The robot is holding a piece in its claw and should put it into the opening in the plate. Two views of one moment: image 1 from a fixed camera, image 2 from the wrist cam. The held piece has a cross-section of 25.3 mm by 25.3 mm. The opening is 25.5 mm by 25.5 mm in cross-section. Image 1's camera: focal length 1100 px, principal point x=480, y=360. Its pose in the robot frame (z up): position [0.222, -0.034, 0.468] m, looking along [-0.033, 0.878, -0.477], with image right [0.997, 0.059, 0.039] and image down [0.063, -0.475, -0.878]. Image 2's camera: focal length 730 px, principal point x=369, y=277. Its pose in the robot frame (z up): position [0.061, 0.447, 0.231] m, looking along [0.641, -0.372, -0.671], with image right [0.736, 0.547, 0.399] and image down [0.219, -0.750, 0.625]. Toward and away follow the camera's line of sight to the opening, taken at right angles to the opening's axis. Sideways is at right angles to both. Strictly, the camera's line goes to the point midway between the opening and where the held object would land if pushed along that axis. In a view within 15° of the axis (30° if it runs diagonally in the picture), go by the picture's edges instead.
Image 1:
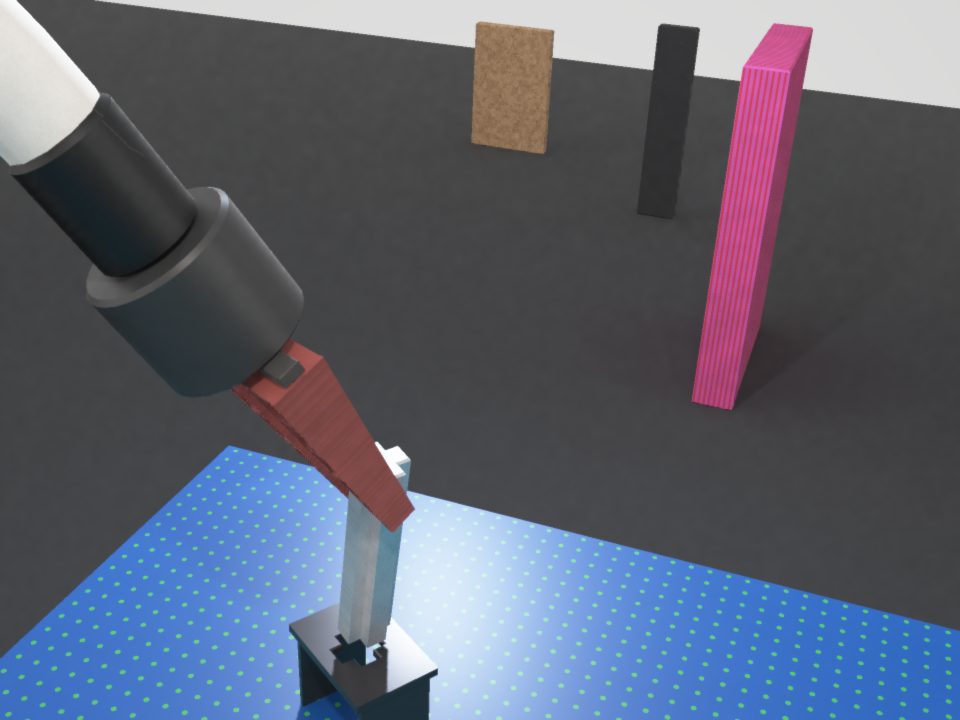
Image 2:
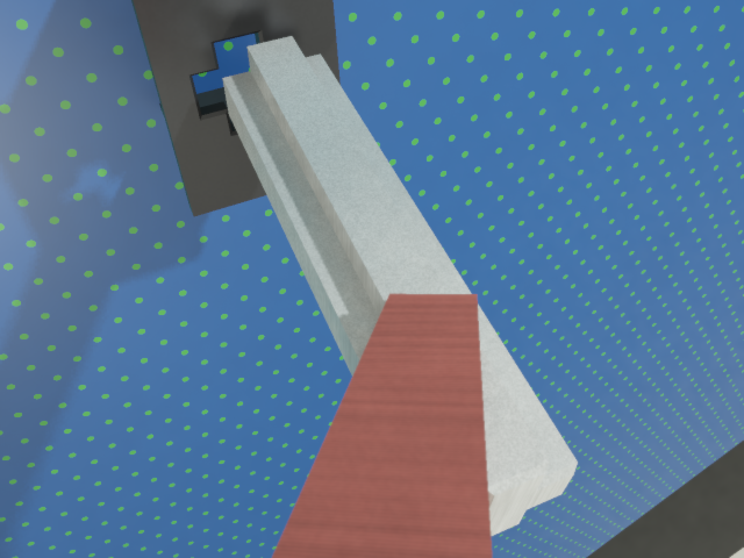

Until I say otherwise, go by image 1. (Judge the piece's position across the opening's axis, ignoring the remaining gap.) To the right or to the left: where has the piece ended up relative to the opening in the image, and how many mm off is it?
To the right, 3.2 mm
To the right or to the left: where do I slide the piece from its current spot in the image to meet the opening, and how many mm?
To the left, 3.2 mm
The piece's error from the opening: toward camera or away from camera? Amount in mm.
Away from camera, 5.5 mm.
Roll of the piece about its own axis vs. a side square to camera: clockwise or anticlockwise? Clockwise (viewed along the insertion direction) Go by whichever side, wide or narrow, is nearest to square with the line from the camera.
Anticlockwise
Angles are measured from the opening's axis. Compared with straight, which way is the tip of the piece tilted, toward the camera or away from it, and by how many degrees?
Away from the camera, 8°
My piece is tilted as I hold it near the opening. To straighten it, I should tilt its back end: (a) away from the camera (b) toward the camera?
a
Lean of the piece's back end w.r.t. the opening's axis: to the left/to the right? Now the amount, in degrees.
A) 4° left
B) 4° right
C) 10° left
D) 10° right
B
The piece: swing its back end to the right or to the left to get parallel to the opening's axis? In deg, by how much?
Left, 4°
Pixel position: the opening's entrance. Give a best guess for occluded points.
x=357, y=646
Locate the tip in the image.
x=363, y=628
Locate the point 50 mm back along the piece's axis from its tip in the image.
x=370, y=562
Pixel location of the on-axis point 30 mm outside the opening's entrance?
x=357, y=602
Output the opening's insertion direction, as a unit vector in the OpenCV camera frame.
[-0.04, 0.88, 0.48]
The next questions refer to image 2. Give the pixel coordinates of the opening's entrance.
x=245, y=85
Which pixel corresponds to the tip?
x=272, y=81
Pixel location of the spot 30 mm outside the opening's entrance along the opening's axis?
x=282, y=143
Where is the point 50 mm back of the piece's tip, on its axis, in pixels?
x=347, y=218
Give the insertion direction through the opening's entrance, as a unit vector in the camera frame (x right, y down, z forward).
[-0.40, -0.62, 0.67]
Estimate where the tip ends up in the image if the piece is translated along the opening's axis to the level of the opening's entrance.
x=264, y=69
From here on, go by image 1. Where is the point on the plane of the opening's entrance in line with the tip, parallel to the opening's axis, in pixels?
x=364, y=638
